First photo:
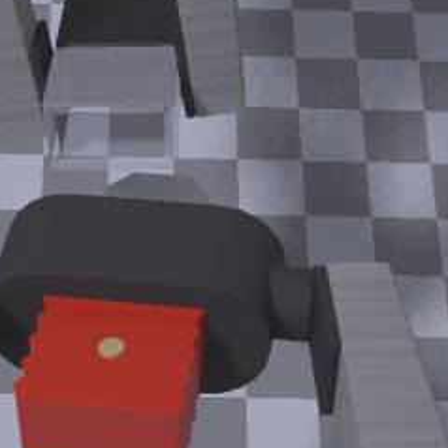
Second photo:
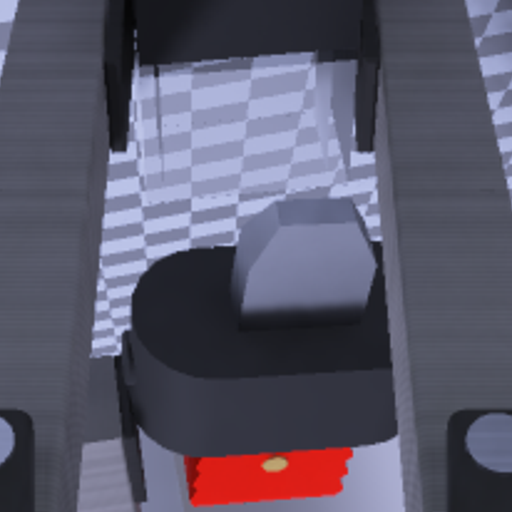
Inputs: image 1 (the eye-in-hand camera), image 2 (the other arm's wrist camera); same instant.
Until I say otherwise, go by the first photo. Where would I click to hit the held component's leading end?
[163, 184]
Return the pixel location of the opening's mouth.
[111, 138]
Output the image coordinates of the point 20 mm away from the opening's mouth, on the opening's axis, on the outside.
[101, 215]
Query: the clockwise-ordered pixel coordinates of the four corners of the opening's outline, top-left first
[55, 115], [163, 114], [165, 160], [60, 161]
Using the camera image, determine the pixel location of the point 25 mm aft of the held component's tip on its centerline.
[134, 295]
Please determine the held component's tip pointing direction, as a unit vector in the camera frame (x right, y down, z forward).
[0.16, -0.65, 0.74]
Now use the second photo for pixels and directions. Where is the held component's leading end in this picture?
[316, 211]
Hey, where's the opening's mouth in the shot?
[240, 152]
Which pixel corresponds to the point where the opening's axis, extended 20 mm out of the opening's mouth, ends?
[239, 275]
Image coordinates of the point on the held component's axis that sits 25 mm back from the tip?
[284, 349]
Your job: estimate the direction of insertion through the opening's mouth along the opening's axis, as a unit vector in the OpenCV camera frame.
[0.01, -0.71, -0.70]
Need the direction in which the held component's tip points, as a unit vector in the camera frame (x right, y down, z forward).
[0.12, -0.72, -0.69]
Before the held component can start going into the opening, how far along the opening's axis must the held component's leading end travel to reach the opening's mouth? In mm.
11.3 mm
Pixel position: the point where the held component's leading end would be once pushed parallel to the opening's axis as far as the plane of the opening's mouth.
[320, 139]
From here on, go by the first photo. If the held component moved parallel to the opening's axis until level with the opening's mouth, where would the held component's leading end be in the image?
[165, 142]
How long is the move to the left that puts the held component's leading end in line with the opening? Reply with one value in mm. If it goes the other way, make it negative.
8.2
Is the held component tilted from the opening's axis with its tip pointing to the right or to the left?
right
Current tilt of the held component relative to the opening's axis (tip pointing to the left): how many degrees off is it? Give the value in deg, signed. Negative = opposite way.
-6
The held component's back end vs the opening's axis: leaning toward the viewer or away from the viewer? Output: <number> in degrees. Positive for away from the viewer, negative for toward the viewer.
1
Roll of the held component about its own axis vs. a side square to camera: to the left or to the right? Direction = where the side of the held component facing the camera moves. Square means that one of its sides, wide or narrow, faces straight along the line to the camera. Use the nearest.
left
